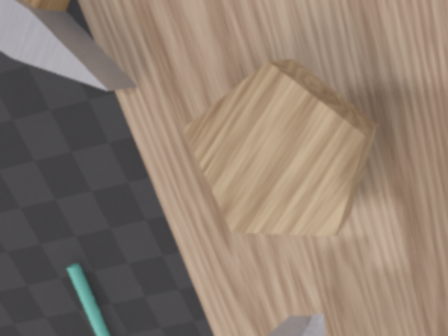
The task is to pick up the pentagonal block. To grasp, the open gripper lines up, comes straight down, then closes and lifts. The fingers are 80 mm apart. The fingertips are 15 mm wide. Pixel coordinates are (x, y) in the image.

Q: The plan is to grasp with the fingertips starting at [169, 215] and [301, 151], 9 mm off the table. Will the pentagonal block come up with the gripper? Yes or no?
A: No
